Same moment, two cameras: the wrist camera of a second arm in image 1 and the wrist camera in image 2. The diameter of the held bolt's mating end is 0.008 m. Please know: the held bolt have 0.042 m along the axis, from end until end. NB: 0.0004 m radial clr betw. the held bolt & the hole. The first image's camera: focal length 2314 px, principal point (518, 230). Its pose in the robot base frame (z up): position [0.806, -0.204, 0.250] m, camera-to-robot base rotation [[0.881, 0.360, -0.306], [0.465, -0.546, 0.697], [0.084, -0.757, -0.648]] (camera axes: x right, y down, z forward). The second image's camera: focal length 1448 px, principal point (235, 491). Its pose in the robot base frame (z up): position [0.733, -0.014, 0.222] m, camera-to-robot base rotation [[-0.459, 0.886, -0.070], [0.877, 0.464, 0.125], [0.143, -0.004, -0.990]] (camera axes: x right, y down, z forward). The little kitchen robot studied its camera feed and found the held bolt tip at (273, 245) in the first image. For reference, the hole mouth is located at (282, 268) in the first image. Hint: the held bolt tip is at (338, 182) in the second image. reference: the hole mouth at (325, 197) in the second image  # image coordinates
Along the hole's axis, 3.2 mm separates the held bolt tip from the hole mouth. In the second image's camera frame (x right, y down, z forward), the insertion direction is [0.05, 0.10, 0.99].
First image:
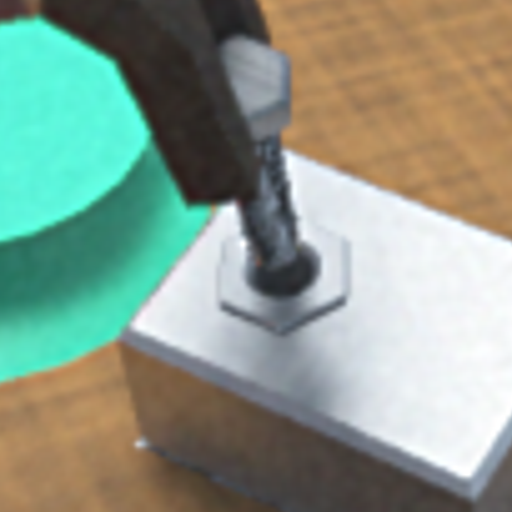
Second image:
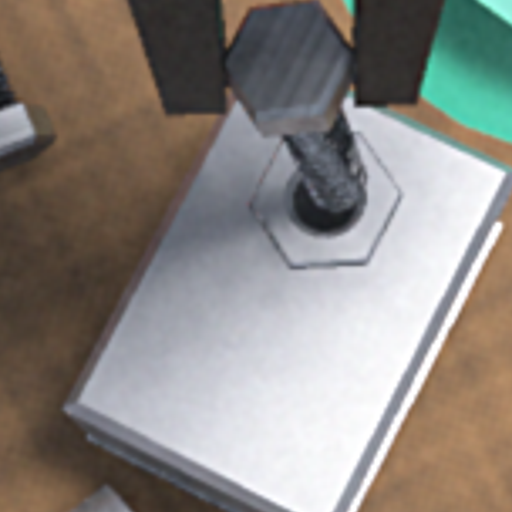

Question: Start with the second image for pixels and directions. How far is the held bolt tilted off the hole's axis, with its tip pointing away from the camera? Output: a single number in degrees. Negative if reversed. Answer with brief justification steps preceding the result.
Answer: Tip at (338, 182)
30 mm back along its center line: (302, 99)
If it were straight, that would be at (343, 96)
The difference has a component of 3.2 px towards the camera
At about 8.75 px/mm, that's 3.2 / 8.75 = 0.4 mm
Its tail end leans asin(0.4 / 30) = 1° that way, so its tip points away from the camera
Final answer: +1
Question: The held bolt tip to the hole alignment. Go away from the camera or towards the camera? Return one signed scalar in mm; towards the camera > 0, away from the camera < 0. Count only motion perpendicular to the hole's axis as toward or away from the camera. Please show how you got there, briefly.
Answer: The second image: tip at (338, 182), hole at (325, 197)
The first image: tip at (273, 245), hole at (282, 268)
Let g be the gap along the axis, d the offset away from the second image's camera, and s the offset to the right in the second image
s ≈ 1.6 mm
In the second image it looks 2.0 mm out along the axis: 0.3 g + 0.95 d - 0.01 s = 2.0
In the first image it looks 3.4 mm out along the axis: 0.62 g + 0.2 d + 0.76 s = 3.4
Solving: g = 3.2 mm, d = 1.1 mm
Final answer: +1.1
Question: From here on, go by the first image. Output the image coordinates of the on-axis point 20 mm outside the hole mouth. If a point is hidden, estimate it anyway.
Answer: (268, 176)
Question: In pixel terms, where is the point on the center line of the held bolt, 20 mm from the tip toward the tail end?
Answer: (257, 170)
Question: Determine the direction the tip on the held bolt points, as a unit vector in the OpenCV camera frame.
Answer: [0.02, 0.50, 0.87]
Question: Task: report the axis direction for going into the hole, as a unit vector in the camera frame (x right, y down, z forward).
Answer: [0.02, 0.62, 0.78]
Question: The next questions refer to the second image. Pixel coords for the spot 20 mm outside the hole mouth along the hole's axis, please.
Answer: (327, 146)
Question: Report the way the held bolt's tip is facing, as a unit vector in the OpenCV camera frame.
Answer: [0.20, 0.10, 0.97]
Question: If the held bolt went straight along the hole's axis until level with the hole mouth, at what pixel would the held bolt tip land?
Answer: (337, 189)
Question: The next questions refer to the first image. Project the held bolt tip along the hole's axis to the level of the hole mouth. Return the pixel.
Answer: (276, 259)
